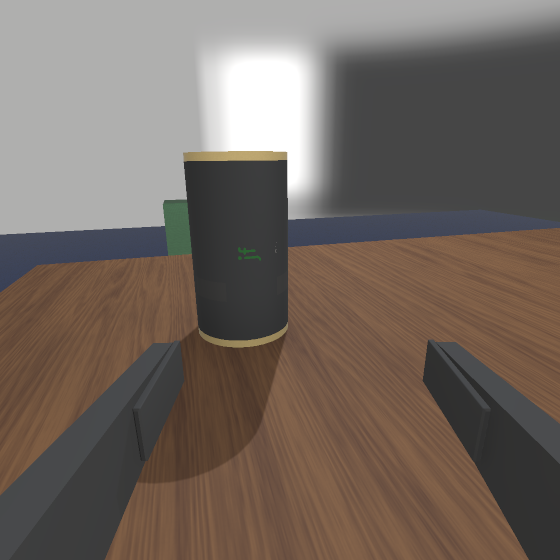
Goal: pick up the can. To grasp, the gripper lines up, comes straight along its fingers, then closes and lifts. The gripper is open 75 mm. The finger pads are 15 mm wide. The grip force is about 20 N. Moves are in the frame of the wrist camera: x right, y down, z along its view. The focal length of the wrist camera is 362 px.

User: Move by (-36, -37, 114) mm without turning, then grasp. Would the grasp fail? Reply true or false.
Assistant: true

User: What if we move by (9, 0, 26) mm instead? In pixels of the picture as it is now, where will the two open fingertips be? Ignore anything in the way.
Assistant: (224, 345) and (421, 345)

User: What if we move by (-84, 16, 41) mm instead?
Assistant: (11, 375) and (187, 375)
